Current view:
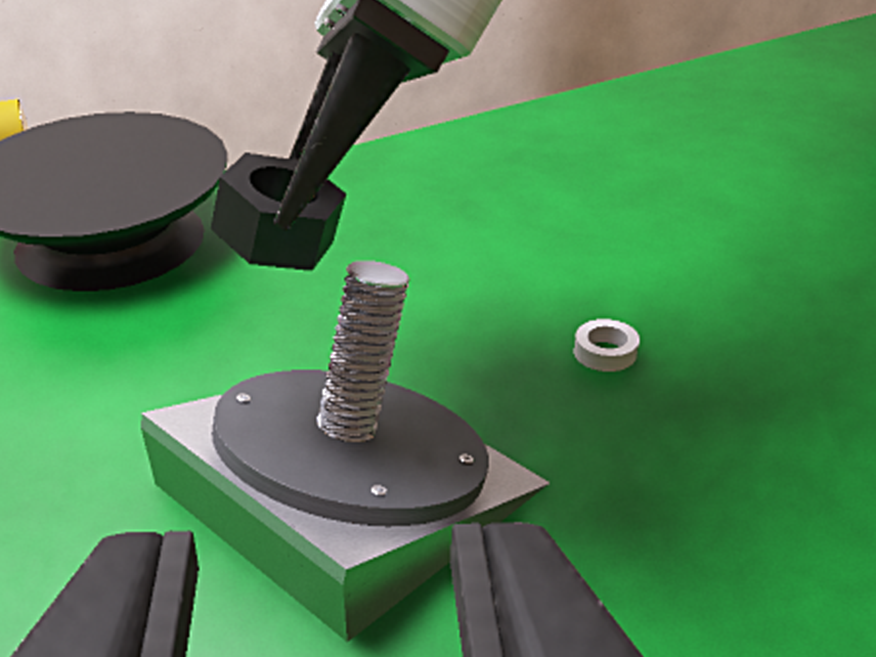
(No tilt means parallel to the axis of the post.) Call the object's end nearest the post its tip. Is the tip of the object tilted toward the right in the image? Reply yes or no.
no

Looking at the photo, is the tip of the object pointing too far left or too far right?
It's pointing too far left.

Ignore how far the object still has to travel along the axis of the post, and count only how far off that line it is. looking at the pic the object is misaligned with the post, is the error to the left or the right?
to the left

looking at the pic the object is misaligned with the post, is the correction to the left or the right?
to the right

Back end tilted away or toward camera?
toward

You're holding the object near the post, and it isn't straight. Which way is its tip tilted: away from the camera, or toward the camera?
away

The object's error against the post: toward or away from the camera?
Toward

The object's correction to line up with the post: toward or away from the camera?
Away

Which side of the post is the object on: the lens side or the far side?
the lens side
